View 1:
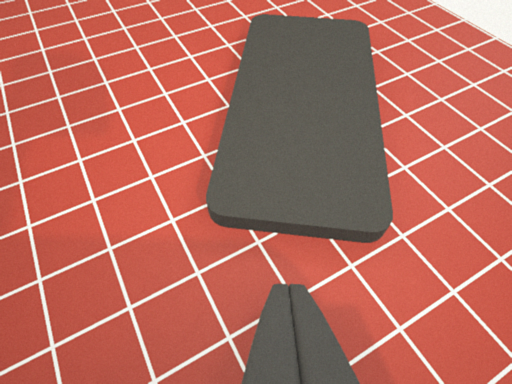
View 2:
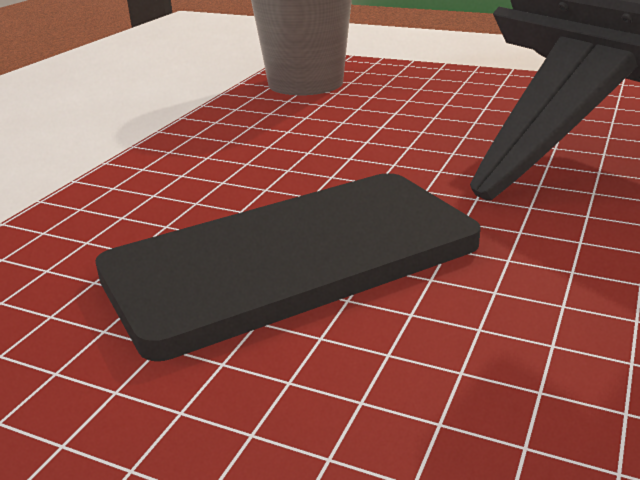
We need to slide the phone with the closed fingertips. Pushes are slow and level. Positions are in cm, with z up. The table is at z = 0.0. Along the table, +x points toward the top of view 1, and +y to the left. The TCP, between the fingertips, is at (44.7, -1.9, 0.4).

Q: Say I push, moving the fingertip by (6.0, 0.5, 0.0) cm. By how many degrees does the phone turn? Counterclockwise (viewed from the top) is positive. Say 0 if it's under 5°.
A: -7
